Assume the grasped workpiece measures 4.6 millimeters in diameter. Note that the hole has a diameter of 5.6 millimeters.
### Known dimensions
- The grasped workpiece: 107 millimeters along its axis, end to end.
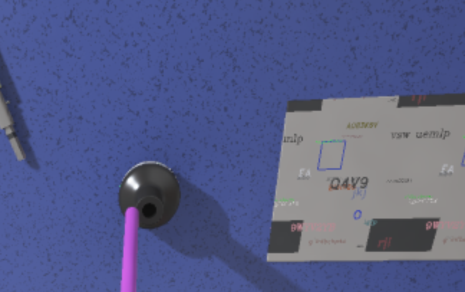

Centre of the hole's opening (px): (149, 210)
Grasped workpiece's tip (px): (132, 213)
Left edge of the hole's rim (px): (142, 210)
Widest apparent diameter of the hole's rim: 15 px
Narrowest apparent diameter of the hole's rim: 14 px
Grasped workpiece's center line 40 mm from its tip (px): (129, 275)
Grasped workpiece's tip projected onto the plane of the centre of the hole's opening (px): (132, 209)
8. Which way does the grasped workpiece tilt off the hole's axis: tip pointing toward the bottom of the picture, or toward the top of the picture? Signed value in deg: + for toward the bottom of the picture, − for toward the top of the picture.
-18
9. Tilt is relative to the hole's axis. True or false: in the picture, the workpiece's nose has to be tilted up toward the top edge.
False
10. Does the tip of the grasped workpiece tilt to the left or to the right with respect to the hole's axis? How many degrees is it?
Left, 1°
